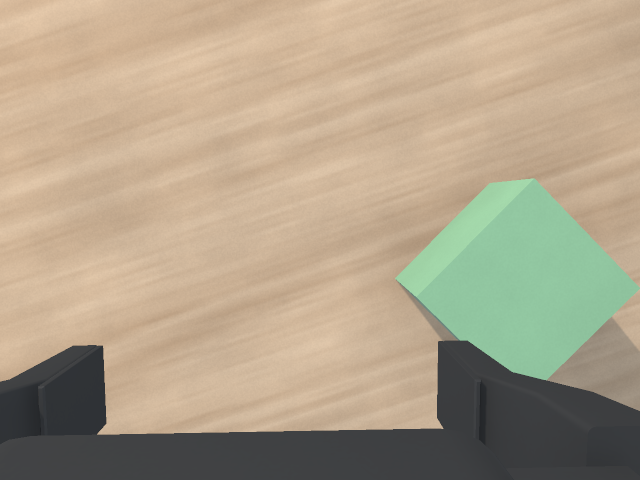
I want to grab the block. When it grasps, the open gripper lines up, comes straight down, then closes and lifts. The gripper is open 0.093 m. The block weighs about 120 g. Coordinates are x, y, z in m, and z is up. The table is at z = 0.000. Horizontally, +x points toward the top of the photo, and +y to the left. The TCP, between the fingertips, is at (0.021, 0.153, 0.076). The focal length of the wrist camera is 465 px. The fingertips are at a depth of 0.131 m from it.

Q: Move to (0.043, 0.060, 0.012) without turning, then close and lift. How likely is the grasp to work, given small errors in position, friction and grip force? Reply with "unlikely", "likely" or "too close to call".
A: likely

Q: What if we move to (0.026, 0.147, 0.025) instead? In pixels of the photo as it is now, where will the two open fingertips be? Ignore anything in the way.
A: (176, 320) and (415, 317)
